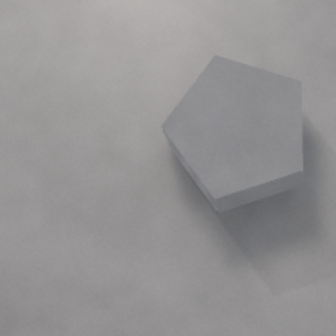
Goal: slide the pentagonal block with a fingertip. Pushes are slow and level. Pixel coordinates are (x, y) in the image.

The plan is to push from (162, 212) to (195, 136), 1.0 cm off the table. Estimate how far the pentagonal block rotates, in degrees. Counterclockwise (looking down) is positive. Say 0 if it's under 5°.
-25
